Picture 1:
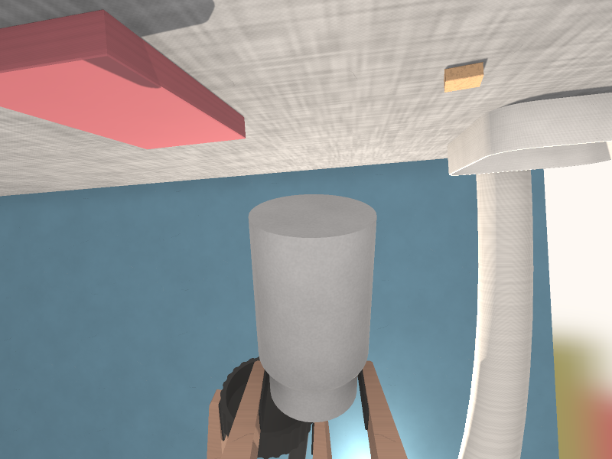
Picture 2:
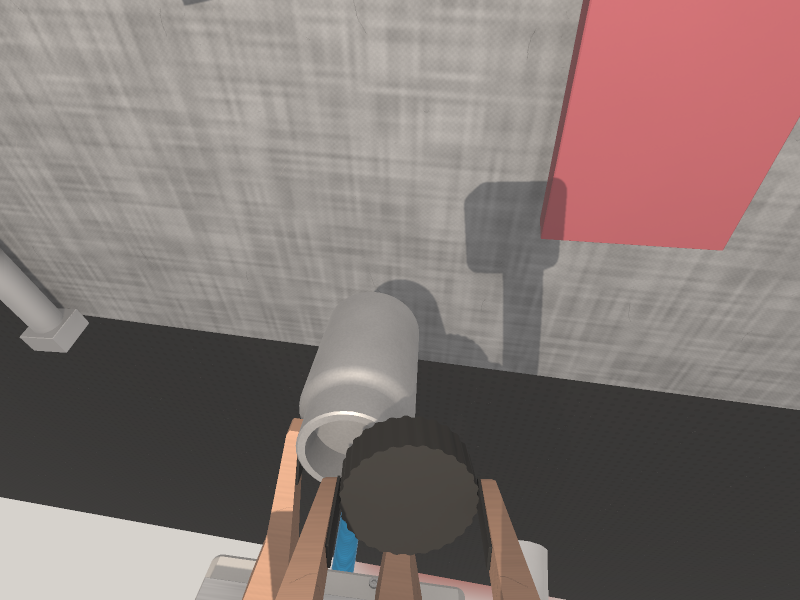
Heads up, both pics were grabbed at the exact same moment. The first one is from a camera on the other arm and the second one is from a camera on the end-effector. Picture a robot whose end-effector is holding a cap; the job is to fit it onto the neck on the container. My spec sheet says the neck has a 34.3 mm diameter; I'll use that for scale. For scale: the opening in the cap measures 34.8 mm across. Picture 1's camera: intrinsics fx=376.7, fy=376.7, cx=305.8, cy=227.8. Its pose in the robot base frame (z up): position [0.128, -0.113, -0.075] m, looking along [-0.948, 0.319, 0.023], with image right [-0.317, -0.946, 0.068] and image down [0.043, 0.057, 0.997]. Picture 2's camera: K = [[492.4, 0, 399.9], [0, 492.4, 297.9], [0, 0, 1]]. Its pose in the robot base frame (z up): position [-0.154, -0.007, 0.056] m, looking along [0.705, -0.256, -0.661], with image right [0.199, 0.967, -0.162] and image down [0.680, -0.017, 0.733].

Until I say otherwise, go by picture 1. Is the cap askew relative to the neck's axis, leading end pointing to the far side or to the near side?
Near side
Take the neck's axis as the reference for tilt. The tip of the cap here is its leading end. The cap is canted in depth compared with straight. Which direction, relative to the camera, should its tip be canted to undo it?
Away from the camera
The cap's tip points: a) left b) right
b
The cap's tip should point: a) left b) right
a
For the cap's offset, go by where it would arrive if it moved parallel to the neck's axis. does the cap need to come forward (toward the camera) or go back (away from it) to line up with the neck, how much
forward, 5 mm
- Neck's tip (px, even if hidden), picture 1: (313, 387)
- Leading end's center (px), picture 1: (268, 392)
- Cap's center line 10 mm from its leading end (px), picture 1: (268, 407)
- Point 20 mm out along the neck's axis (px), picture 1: (313, 423)
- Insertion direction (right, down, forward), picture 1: [-0.01, -0.93, -0.38]
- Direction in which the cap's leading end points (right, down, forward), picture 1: [0.06, -0.87, -0.49]
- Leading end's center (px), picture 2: (407, 470)
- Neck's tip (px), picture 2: (348, 454)
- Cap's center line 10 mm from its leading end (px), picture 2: (408, 494)
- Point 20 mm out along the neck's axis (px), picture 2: (337, 507)
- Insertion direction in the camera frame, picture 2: [0.06, -0.46, 0.88]
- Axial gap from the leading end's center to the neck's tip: 0.6 cm
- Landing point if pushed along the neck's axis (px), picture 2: (408, 454)
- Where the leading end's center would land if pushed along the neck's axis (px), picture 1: (267, 380)
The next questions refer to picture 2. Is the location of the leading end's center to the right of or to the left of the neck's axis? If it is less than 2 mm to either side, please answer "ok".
Right
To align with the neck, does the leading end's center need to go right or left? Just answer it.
Left
